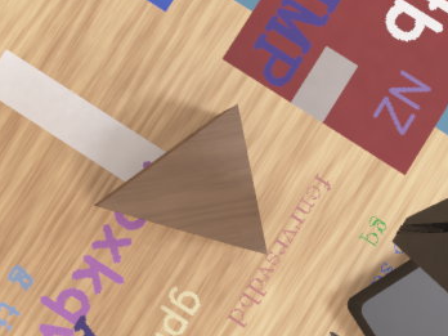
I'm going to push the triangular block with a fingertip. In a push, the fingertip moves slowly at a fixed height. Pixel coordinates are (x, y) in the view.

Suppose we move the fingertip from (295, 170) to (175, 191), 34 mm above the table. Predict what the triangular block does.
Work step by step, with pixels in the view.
In the view, it goes mostly left.
The center of mass is at (192, 188). Projected to the push's height, it's at (198, 188).
The push's line passes through the center of mass.
Pushing left, through the center of mass, slides it with almost no turn.
Answer: It slides along with almost no turn.
